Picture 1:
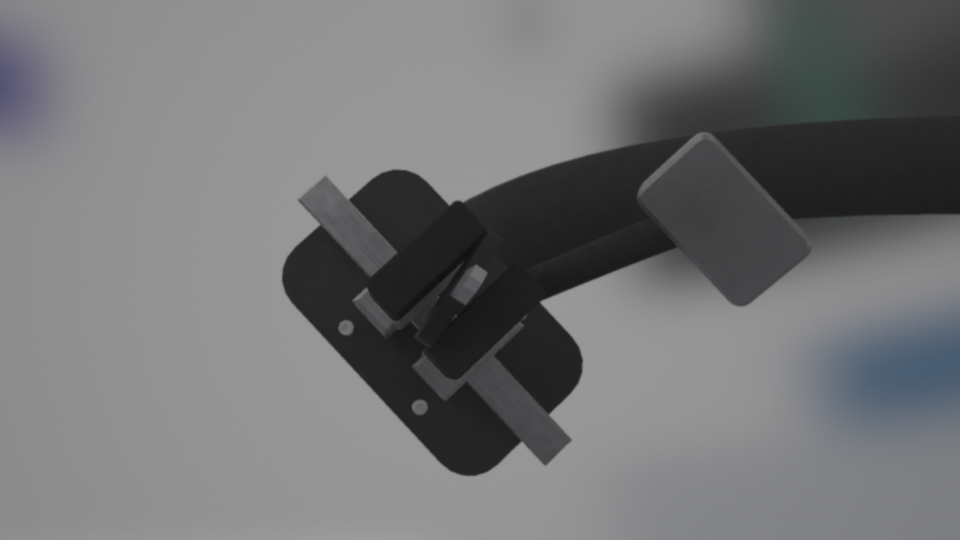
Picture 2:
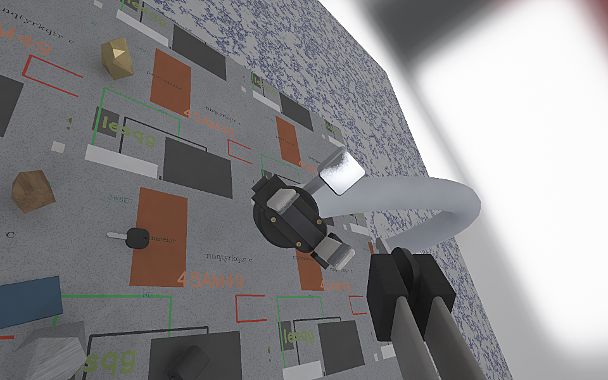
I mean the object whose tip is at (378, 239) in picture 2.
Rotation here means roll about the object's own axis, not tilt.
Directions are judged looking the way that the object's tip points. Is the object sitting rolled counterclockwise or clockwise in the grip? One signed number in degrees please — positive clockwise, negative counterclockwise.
+13
